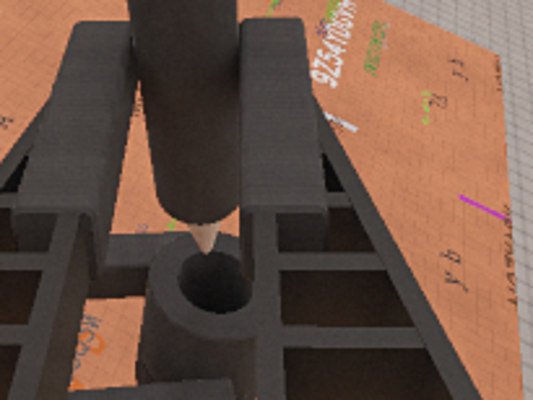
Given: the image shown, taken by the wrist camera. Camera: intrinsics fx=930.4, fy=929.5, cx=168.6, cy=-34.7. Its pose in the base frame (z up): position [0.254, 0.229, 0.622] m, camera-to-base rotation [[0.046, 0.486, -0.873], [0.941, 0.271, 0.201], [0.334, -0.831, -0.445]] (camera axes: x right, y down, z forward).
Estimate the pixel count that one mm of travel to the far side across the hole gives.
4.4
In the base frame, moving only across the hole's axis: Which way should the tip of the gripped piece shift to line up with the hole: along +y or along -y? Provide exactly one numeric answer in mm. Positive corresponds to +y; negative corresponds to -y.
2.9
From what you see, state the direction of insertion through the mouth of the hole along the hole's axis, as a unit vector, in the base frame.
[-0.05, 0.23, -0.97]
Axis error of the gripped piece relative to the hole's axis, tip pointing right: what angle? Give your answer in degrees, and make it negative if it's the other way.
9
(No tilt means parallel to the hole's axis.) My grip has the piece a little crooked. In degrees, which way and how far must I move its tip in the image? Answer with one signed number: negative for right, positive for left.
9°
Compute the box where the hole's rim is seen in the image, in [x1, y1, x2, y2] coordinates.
[177, 250, 254, 313]
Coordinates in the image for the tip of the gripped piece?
(206, 247)
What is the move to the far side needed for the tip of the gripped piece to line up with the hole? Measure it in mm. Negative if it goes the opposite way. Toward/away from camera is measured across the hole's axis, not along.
1.1
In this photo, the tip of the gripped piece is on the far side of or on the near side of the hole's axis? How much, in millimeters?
near side, 1.1 mm
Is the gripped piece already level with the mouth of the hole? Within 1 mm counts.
no
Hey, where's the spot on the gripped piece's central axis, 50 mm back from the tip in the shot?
(187, 52)
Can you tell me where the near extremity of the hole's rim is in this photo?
(210, 312)
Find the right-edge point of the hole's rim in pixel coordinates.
(254, 290)
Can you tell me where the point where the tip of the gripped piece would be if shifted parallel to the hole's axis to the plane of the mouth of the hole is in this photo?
(199, 282)
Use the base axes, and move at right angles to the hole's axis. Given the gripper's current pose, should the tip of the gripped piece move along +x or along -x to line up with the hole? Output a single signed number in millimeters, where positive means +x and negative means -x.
-0.4
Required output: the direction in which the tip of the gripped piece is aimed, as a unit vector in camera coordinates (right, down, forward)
[0.08, 0.75, 0.66]
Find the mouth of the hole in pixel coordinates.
(215, 281)
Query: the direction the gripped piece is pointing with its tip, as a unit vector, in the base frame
[-0.21, 0.41, -0.89]
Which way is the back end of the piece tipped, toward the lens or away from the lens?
Toward the lens
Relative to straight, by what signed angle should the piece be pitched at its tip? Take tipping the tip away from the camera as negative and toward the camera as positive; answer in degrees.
+12°
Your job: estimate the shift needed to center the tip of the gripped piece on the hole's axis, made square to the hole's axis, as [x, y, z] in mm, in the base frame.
[-0.4, 2.9, 0.7]
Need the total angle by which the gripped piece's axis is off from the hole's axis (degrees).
15°
